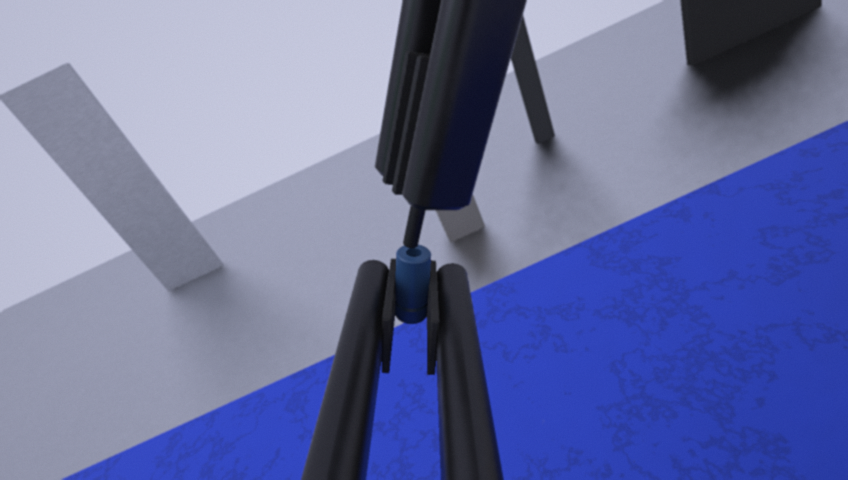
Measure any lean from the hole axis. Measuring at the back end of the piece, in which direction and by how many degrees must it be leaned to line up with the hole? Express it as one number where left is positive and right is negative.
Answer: +9°
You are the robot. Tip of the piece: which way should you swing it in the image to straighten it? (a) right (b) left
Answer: a
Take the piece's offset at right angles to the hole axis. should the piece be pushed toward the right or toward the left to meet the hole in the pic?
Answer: toward the right
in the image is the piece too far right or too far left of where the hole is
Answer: too far left
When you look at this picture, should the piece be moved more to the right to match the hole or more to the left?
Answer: right
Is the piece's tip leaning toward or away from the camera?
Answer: It's leaning toward the camera.
